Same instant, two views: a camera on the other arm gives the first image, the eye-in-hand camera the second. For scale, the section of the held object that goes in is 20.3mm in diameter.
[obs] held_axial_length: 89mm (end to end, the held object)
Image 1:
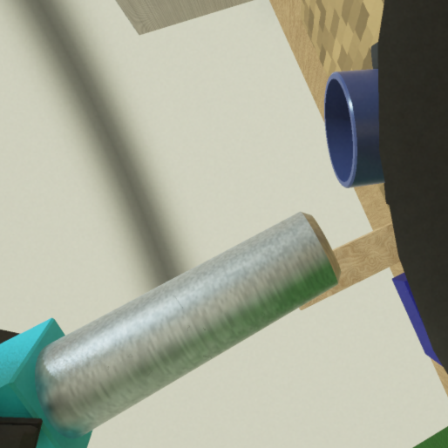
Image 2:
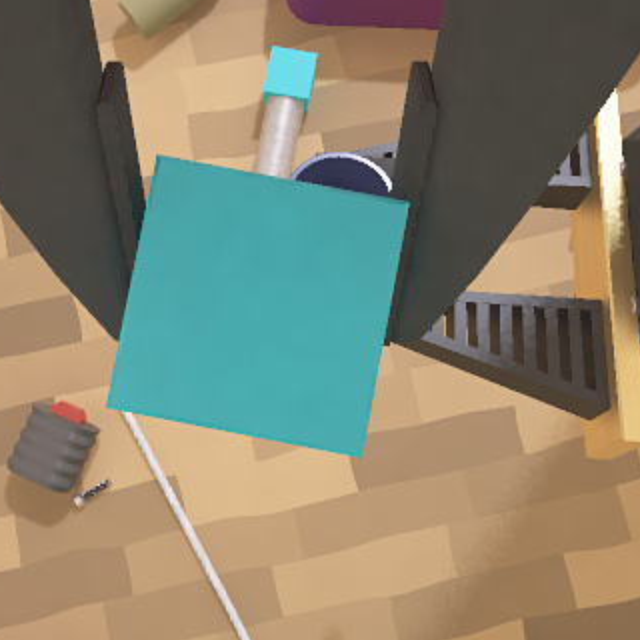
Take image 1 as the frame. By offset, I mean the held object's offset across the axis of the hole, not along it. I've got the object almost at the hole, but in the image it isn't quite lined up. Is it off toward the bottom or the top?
bottom
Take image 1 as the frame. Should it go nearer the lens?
Yes
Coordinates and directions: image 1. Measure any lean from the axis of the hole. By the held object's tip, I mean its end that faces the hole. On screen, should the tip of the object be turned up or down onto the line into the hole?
down
